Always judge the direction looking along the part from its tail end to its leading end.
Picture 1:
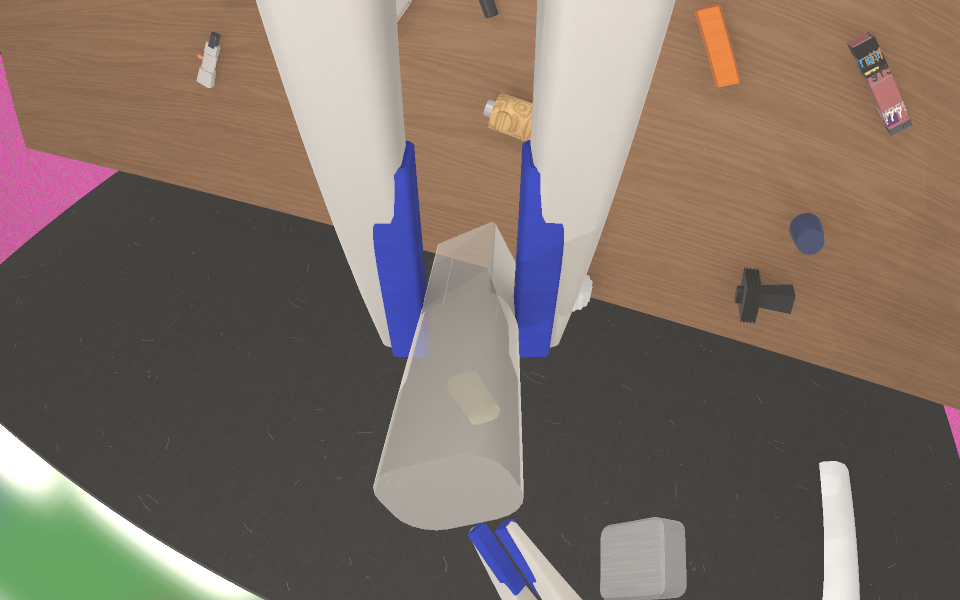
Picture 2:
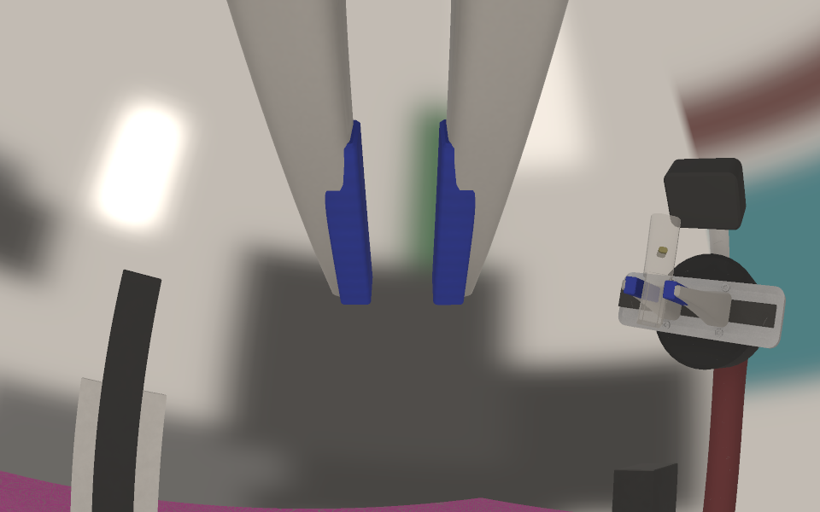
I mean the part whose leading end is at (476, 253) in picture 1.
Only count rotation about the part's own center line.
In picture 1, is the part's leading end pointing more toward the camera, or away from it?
away
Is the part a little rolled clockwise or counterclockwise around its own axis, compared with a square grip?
counterclockwise
